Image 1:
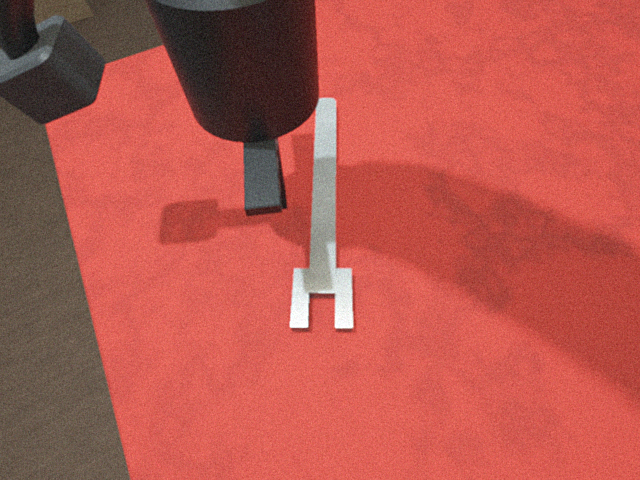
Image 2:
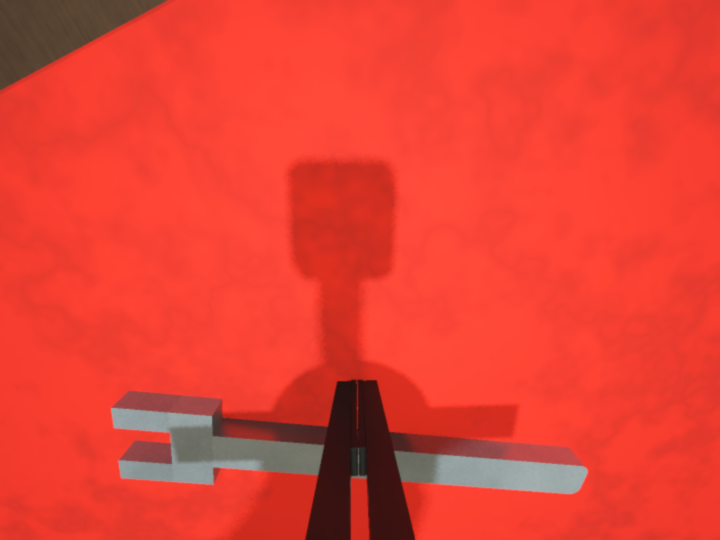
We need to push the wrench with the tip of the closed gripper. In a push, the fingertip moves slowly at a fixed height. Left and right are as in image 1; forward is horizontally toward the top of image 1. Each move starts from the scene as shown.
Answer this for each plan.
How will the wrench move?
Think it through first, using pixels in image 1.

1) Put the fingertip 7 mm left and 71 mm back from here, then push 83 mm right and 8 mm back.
Center of mass: (324, 205)
Path: (260, 303) to (408, 316)
Looking along the push, its line passes 71 mm right of the center of mass.
Pushing on the right turns it counterclockwise.
Answer: It slides, and turns counterclockwise by about 35° (seen from above).

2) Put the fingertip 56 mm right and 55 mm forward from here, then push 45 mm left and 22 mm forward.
Center of mass: (324, 205)
Path: (358, 139) to (297, 119)
Looking along the push, its line passes 64 mm right of the center of mass.
Pushing on the right turns it counterclockwise.
Answer: It slides, and turns counterclockwise by about 15° (seen from above).

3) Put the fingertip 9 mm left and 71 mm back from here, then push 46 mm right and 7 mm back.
Center of mass: (324, 205)
Path: (256, 303) to (337, 313)
Looking along the push, its line passes 72 mm right of the center of mass.
Pushing on the right turns it counterclockwise.
Answer: It slides, and turns counterclockwise by about 15° (seen from above).

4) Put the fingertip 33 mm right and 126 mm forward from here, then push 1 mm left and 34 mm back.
Center of mass: (324, 205)
Path: (326, 78) to (326, 106)
The line of the push goes through the center of mass.
That leaves almost no lever to turn it.
Answer: It slides along with almost no turn.

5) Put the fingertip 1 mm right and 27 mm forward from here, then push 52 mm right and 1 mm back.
Center of mass: (324, 205)
Path: (282, 170) to (356, 170)
Looking along the push, its line passes 30 mm left of the center of mass.
Pushing on the left turns it clockwise.
Answer: It slides, and turns clockwise by about 25° (seen from above).

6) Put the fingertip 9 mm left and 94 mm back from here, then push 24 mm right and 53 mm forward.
Center of mass: (324, 205)
Path: (253, 343) to (300, 255)
Looking along the push, its line passes 1 mm right of the center of mass.
That leaves almost no lever to turn it.
Answer: It slides along with almost no turn.
